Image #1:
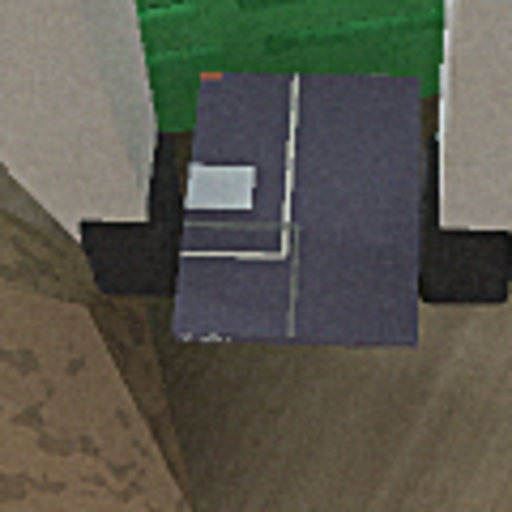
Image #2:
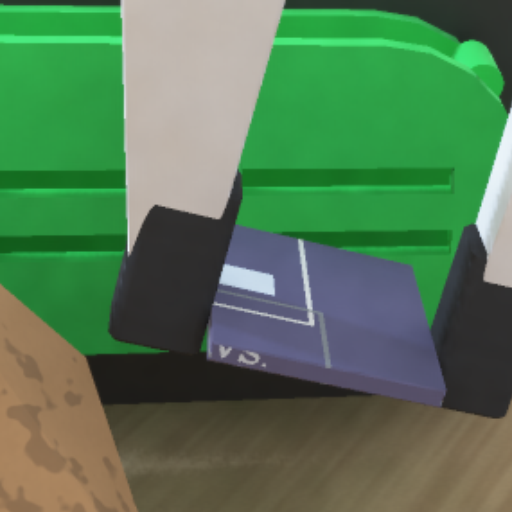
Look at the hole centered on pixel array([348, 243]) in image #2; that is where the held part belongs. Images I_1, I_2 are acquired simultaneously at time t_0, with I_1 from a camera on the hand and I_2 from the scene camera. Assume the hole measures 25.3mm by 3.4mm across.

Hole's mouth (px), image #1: (364, 29)
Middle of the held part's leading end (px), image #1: (310, 78)
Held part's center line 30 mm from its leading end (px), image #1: (296, 323)
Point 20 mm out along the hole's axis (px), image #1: (359, 176)
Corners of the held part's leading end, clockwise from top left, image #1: (201, 71), (420, 75), (419, 86), (203, 82)
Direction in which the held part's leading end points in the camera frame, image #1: [0.03, -0.84, 0.55]
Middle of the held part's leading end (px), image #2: (310, 249)
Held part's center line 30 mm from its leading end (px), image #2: (328, 367)
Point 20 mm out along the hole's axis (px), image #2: (362, 314)
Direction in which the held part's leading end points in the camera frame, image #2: [-0.20, -0.44, 0.88]
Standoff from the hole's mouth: 8.3 mm
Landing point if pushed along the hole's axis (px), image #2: (306, 222)
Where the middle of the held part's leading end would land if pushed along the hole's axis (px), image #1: (314, 21)
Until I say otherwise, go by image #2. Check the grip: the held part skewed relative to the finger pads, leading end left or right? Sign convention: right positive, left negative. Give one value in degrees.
0
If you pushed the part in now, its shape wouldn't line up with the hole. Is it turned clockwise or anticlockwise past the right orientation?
It's turned clockwise past it.
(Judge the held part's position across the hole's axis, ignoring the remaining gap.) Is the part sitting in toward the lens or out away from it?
in
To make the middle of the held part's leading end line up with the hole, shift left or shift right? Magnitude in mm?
Right, 4.5 mm
